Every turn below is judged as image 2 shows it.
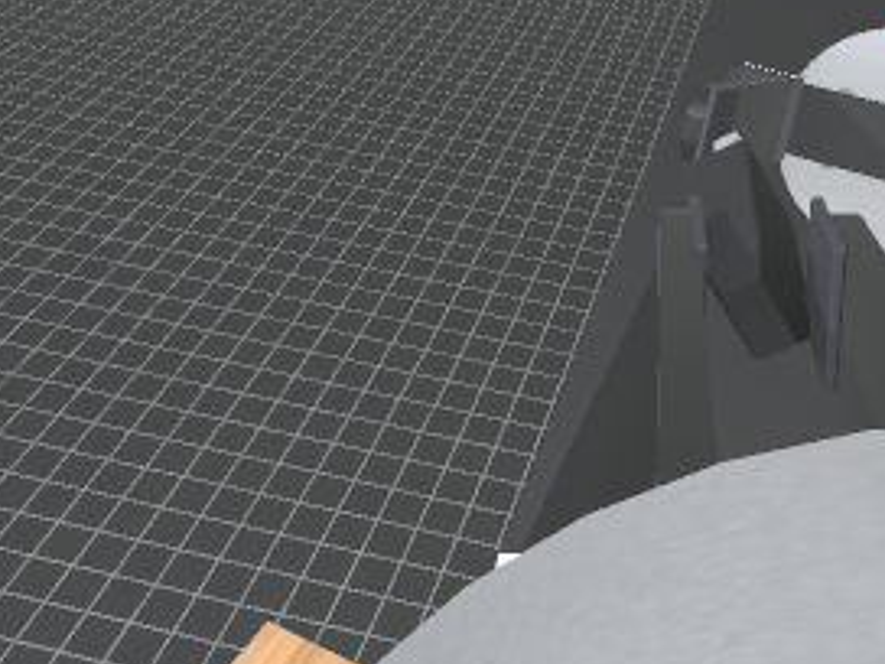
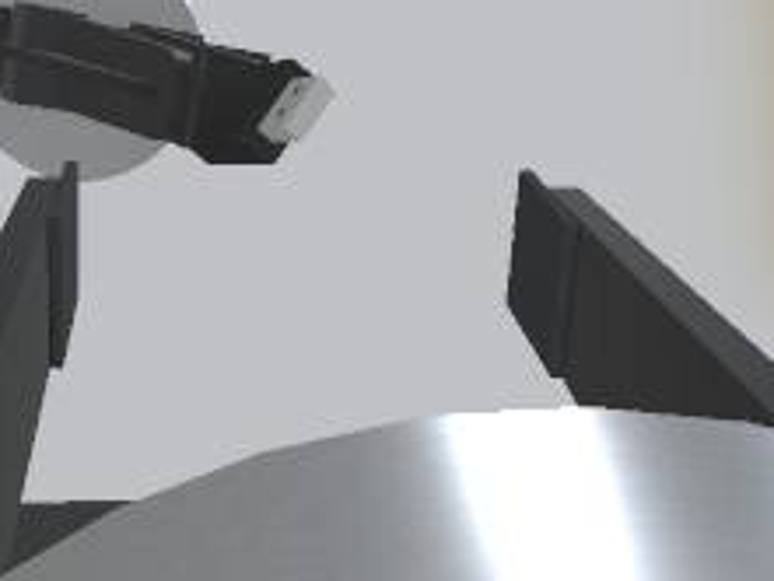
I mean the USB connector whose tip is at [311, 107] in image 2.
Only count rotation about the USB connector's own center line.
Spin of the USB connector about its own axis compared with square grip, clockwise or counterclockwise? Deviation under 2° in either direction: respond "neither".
clockwise

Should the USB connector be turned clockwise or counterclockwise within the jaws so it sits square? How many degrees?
counterclockwise, 29.5°
